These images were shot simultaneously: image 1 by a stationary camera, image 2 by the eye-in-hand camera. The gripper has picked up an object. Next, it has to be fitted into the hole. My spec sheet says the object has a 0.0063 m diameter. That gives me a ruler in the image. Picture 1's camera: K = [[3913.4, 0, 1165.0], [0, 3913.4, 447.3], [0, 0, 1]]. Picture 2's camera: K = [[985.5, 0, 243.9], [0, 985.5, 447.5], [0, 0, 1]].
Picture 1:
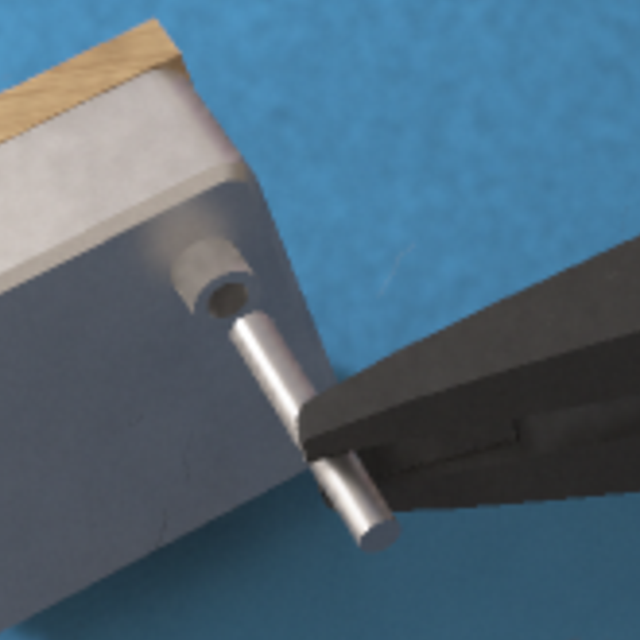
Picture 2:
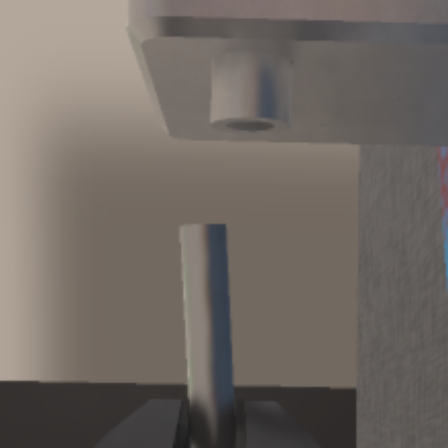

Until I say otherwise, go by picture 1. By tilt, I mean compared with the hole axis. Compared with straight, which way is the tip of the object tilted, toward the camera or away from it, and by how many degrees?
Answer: Toward the camera, 4°
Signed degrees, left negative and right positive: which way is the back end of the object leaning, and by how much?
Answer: -2°
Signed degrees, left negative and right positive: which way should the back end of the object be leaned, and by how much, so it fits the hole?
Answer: +2°
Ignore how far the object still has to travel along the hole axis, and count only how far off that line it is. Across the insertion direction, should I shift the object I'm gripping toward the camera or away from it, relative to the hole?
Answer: I should shift it away from the camera.
